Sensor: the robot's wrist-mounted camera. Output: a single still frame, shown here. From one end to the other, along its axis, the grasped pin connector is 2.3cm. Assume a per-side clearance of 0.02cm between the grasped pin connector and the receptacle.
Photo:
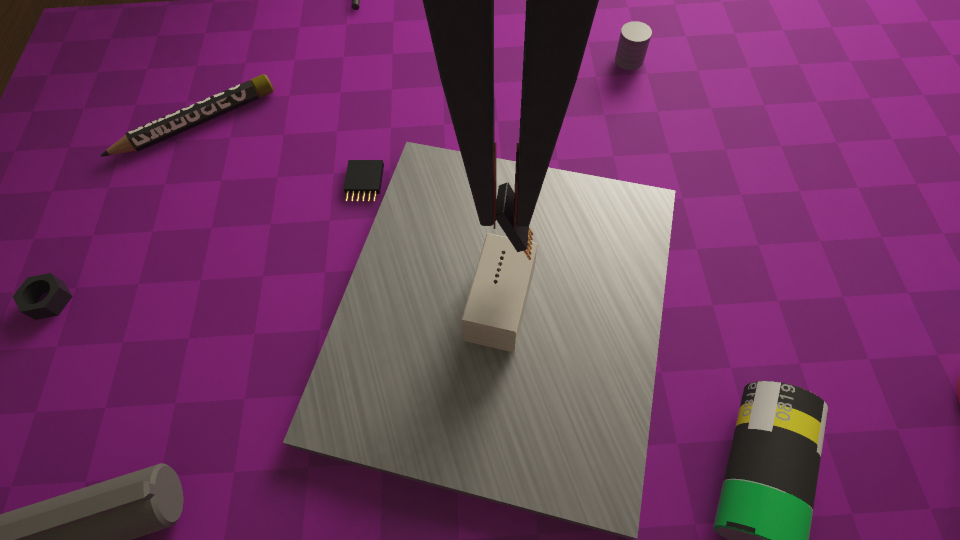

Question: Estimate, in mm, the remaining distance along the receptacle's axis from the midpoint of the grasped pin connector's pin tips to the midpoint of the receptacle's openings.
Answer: 13 mm

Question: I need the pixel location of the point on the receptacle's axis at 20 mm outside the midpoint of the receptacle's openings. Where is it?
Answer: x=499, y=238

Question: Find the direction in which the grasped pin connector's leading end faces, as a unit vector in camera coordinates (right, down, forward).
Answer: [0.48, 0.66, 0.58]

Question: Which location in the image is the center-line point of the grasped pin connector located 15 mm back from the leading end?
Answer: x=511, y=215

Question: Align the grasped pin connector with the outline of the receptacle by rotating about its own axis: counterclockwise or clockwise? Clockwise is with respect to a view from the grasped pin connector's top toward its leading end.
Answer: clockwise

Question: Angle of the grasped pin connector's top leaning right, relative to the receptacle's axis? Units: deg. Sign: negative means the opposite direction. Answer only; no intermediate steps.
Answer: -29

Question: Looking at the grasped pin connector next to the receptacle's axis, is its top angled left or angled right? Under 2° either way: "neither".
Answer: left

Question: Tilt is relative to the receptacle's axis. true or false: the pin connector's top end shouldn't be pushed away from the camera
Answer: true

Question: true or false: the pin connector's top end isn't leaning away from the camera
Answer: false

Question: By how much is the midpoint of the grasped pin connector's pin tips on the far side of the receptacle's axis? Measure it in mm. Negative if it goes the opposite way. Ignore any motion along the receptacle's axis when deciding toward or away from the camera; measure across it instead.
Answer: 2

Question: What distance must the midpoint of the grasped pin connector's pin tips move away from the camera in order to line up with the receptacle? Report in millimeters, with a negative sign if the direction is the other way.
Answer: -2

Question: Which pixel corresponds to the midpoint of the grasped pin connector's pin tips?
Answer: x=531, y=246

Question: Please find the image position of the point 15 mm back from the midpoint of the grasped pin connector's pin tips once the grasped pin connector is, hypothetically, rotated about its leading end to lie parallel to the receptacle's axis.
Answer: x=533, y=222

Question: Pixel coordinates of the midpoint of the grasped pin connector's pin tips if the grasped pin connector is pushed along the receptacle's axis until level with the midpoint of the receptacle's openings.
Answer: x=529, y=264

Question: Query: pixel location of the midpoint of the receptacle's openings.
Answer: x=499, y=266

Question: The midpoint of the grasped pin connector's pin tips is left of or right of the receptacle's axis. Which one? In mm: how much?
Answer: 11 mm right

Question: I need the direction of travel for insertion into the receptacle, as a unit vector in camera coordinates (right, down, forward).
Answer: [0.03, 0.48, 0.88]

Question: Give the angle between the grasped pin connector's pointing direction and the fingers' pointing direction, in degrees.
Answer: 33
